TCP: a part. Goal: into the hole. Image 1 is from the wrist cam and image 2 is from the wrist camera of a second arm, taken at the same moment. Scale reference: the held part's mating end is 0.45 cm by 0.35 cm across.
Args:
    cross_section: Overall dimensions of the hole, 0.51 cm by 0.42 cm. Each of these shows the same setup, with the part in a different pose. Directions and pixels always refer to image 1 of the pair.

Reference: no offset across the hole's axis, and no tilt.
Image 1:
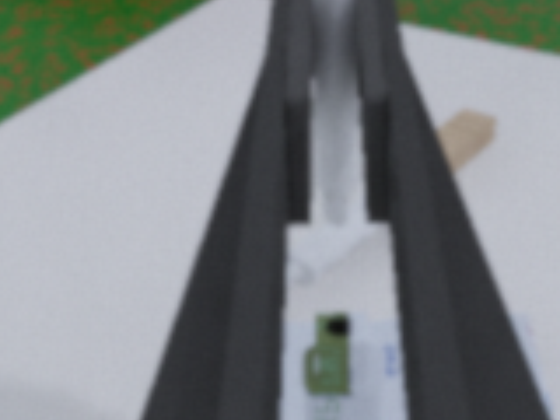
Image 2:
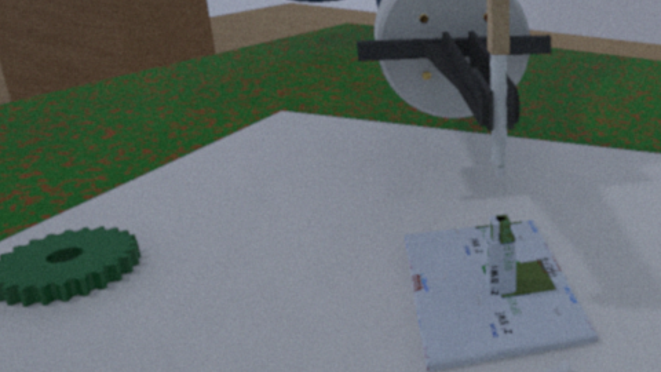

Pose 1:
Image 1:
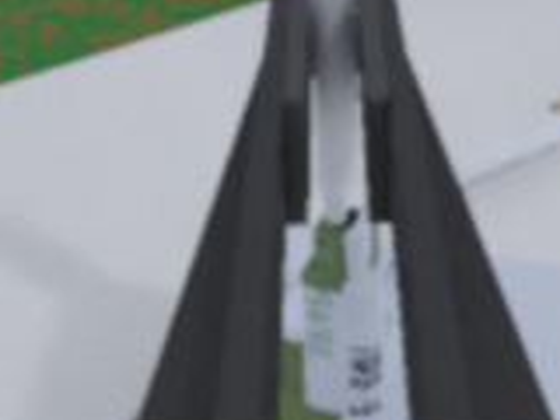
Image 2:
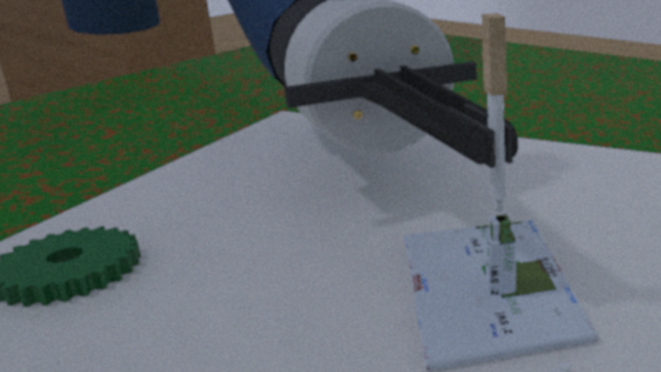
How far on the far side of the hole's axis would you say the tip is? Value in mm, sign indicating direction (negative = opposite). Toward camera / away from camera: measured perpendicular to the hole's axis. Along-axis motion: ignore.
-3.1
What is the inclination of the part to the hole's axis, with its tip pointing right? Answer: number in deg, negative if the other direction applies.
0
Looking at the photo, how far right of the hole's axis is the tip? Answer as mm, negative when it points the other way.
-1.1
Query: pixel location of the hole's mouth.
(346, 219)
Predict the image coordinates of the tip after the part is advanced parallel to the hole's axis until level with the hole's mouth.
(338, 231)

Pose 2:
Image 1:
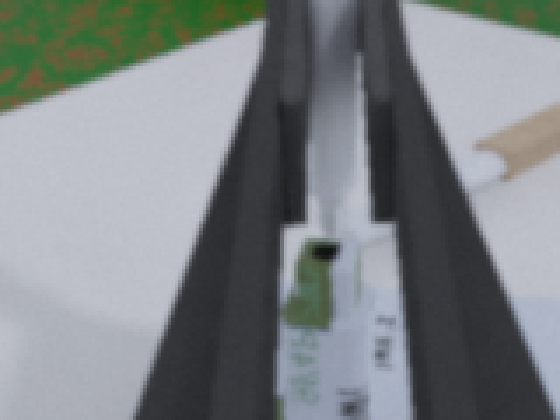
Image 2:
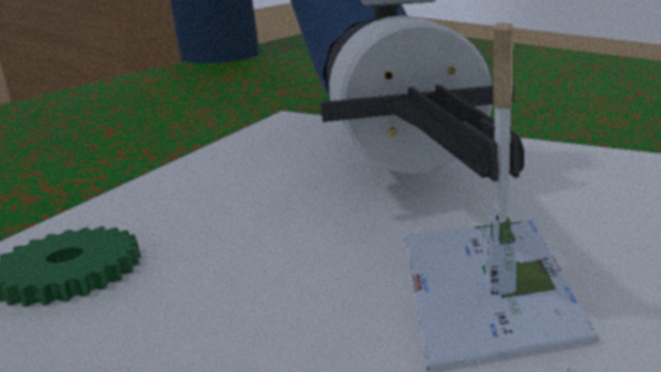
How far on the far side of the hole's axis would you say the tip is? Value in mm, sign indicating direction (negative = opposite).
3.8
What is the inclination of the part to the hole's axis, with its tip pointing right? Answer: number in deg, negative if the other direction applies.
-1
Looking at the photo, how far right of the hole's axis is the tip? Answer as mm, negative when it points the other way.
0.8
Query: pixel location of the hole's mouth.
(328, 252)
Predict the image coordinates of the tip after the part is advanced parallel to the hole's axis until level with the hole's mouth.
(333, 238)

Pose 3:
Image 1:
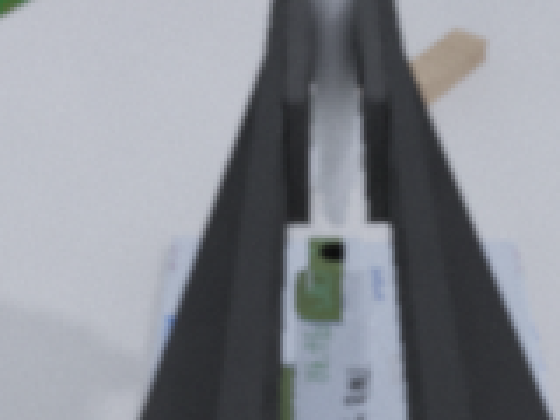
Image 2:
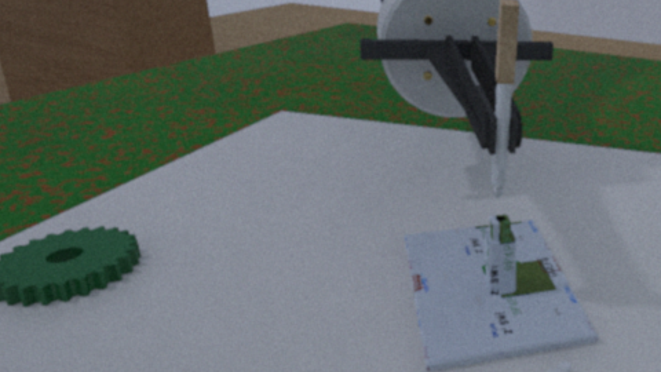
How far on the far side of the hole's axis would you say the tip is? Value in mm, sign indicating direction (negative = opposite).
-3.5
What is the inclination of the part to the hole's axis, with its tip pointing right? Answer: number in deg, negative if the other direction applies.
3
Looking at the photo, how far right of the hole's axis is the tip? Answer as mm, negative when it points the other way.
0.3
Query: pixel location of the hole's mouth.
(335, 251)
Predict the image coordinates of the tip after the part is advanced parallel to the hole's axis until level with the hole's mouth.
(337, 267)

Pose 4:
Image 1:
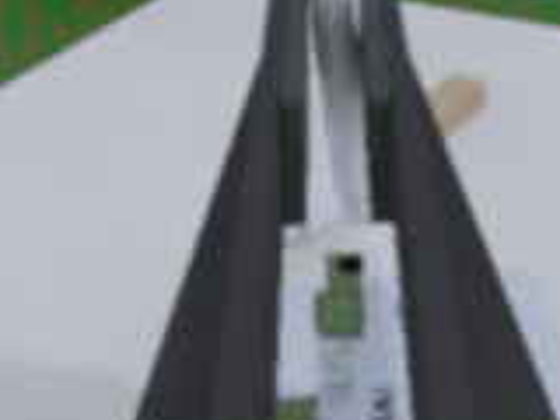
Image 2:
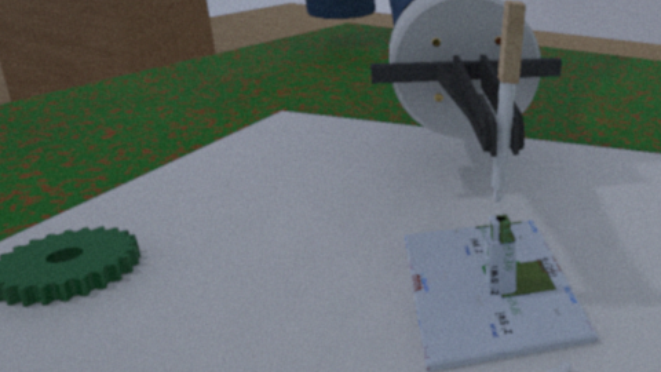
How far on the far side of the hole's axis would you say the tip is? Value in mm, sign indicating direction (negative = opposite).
-0.4
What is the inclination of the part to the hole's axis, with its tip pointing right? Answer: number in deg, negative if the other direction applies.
5
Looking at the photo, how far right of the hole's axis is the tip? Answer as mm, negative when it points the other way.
1.0
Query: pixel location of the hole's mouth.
(352, 265)
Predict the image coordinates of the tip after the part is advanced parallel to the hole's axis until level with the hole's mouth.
(359, 266)

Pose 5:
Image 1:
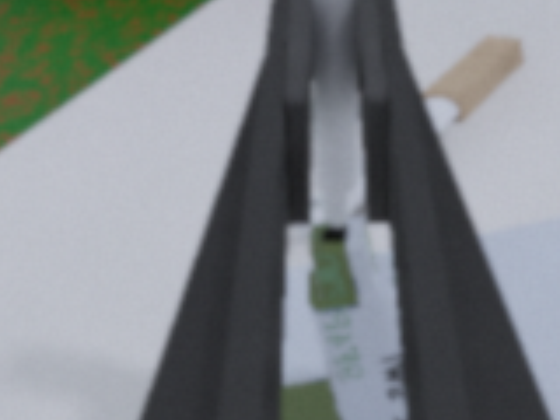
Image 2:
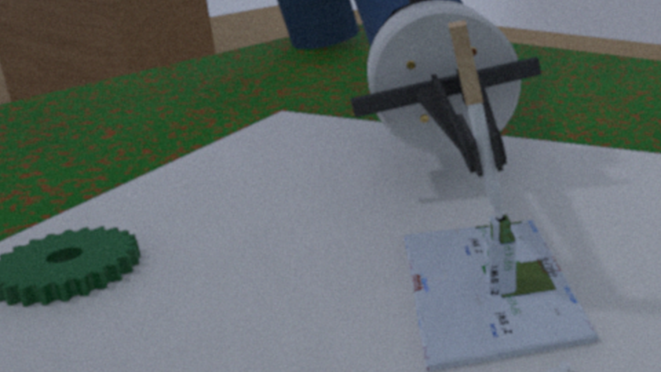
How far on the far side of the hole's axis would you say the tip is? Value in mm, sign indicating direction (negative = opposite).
1.0
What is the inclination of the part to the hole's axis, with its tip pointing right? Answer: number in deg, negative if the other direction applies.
-10
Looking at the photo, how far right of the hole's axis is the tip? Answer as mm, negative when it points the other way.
0.6
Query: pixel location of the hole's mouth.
(337, 233)
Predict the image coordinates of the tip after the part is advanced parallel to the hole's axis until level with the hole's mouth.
(340, 228)
